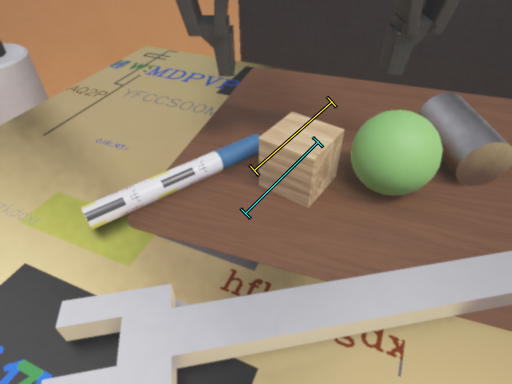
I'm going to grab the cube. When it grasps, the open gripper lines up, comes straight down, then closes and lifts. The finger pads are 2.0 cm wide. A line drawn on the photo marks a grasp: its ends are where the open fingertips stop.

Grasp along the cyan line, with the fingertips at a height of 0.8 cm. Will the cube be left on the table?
No.
